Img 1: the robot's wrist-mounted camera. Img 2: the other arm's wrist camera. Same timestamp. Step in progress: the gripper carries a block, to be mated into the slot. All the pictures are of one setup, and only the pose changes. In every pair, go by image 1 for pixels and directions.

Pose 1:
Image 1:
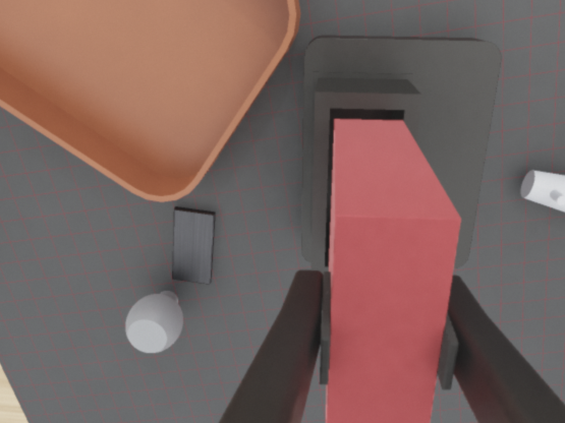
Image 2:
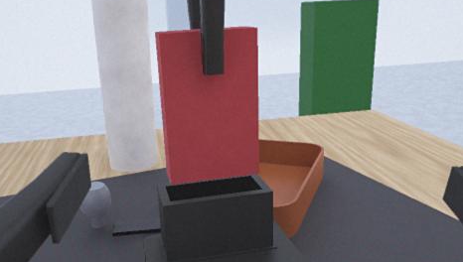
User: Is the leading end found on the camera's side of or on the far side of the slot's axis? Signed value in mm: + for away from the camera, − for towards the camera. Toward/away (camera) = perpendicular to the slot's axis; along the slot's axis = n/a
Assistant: 0.0

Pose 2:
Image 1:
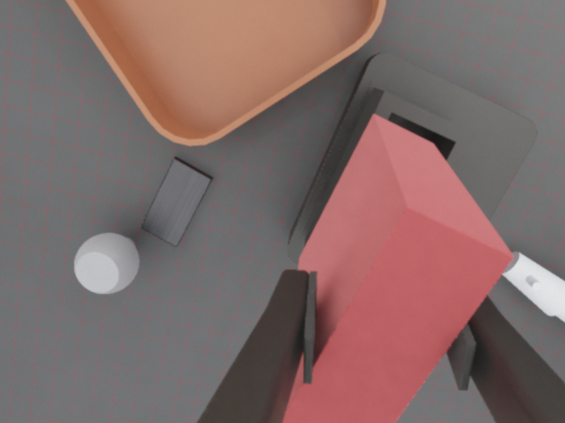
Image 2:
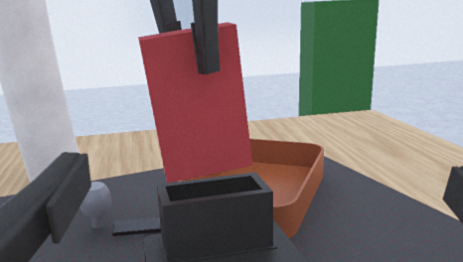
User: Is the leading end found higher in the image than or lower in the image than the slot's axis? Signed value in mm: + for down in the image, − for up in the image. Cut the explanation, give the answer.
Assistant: -2.8

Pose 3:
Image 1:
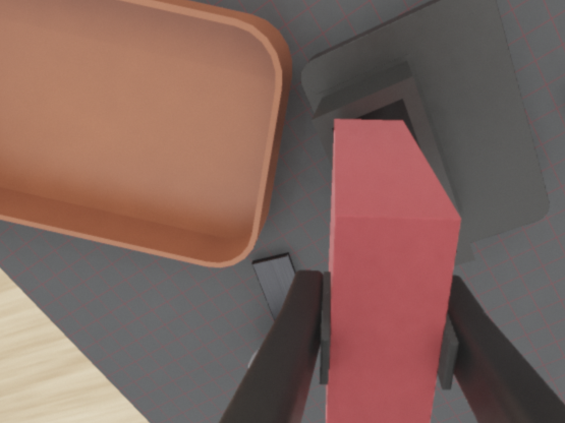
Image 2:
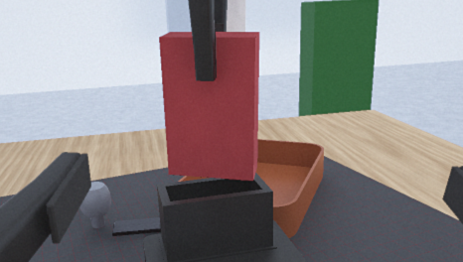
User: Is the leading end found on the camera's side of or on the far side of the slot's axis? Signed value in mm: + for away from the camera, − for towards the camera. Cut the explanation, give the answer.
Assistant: 0.6

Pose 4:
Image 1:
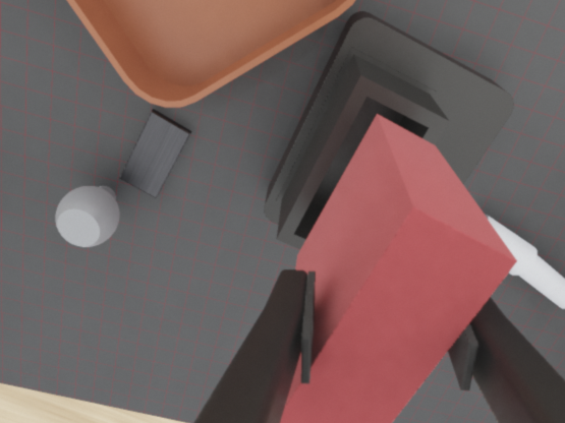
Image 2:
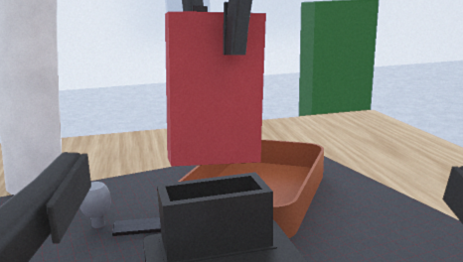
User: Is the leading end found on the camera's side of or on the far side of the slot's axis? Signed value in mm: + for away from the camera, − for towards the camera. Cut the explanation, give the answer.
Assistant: -0.7
